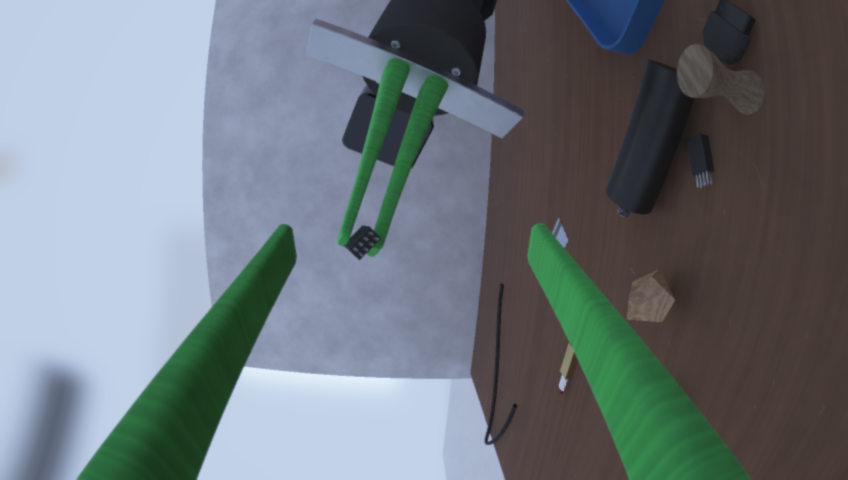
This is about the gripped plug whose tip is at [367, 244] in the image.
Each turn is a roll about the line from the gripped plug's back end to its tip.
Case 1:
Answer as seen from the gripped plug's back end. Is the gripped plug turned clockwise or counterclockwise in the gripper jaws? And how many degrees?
counterclockwise, 24°
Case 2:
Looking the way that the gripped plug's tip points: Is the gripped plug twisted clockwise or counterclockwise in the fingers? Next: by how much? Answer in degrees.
counterclockwise, 24°
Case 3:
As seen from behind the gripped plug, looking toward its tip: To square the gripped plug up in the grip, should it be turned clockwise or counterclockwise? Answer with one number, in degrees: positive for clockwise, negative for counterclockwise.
24
